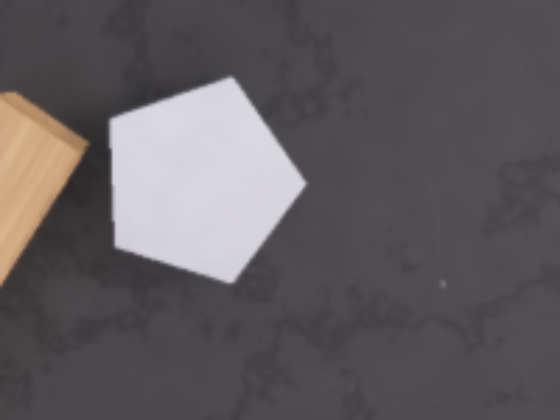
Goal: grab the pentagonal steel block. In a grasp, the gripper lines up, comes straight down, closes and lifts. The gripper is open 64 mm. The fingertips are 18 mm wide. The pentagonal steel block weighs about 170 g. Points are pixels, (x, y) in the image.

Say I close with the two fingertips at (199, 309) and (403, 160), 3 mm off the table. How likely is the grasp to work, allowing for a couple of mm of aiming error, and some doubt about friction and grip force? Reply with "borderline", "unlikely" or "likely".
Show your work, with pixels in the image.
Way in: clear.
The fingers overlap it by 11 mm from their tips.
They only catch its edge, so the first finger pushes it aside.
Answer: unlikely
